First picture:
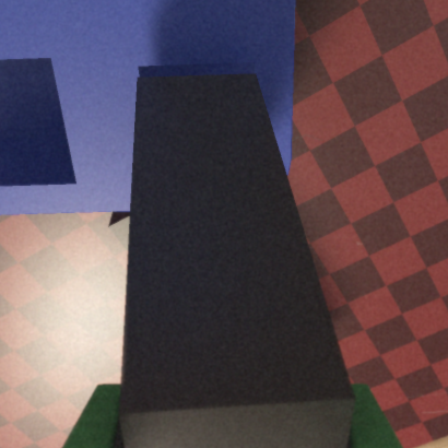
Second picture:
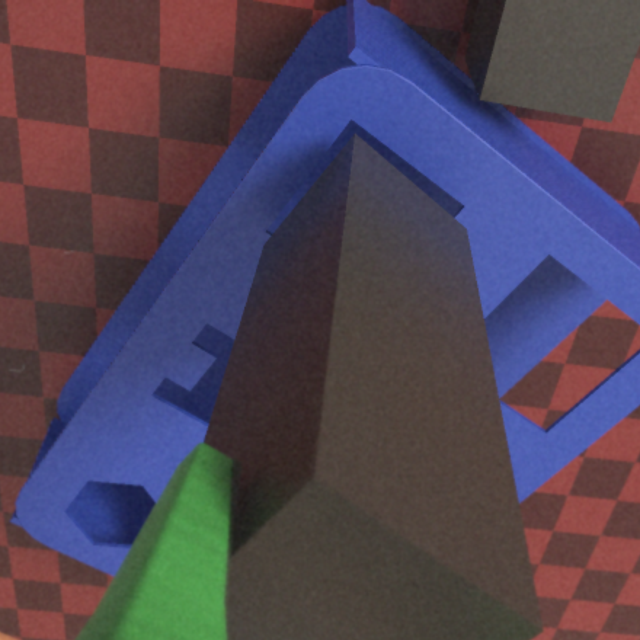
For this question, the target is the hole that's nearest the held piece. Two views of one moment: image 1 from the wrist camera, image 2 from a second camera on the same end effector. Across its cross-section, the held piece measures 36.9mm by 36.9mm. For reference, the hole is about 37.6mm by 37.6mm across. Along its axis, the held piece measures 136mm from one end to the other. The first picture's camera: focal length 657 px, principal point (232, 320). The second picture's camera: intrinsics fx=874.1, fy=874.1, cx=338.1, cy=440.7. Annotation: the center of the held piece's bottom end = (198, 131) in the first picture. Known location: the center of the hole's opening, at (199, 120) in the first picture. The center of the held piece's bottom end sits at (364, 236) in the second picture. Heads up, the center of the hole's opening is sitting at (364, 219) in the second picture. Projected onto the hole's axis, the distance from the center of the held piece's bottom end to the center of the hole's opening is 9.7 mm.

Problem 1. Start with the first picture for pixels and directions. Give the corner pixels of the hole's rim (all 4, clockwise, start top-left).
(138, 66), (254, 62), (255, 169), (151, 172)
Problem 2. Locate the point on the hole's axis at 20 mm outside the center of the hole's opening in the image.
(197, 145)
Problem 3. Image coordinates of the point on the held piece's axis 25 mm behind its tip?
(202, 168)
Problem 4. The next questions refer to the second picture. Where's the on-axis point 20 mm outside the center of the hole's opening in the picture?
(366, 255)
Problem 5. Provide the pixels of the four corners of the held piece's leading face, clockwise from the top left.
(355, 133), (466, 228), (372, 327), (263, 244)
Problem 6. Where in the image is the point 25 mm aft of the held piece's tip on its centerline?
(361, 277)
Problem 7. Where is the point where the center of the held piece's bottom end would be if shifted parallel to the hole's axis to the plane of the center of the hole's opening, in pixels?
(363, 220)
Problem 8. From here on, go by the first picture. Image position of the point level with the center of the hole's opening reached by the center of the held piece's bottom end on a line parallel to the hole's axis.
(199, 119)
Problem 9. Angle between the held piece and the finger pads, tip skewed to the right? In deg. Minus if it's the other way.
-5
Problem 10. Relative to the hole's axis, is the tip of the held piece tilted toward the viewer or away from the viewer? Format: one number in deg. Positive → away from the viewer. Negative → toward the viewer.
-1
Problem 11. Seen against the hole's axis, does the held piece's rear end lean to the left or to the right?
Right
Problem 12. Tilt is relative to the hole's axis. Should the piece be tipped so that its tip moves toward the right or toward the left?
Its tip should move toward the right.
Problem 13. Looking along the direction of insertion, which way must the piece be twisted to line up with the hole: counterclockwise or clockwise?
counterclockwise
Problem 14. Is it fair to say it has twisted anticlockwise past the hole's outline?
No
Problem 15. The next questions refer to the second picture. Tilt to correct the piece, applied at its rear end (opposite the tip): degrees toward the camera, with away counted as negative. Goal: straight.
-5°
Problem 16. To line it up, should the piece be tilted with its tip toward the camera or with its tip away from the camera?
Tilt it 5° with its tip toward the camera.
